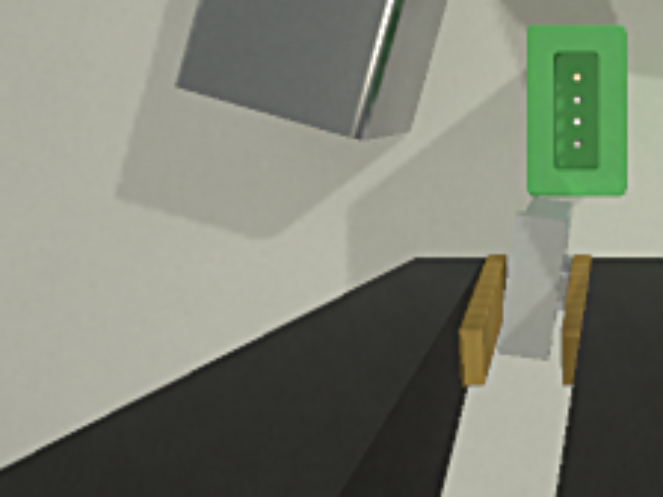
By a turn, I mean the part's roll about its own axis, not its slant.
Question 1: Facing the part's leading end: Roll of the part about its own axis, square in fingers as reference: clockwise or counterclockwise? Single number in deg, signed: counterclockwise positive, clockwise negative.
8

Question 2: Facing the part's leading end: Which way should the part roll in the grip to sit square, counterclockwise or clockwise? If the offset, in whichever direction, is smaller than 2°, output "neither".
Clockwise
